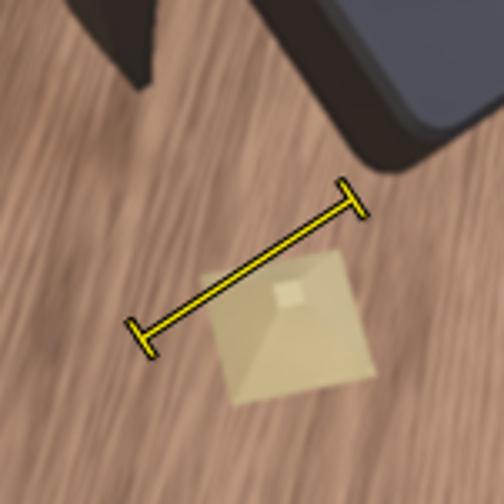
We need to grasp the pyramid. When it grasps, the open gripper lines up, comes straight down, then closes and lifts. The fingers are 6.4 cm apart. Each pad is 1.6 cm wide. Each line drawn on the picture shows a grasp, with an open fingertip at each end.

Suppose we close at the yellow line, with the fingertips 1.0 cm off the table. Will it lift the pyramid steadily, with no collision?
No.
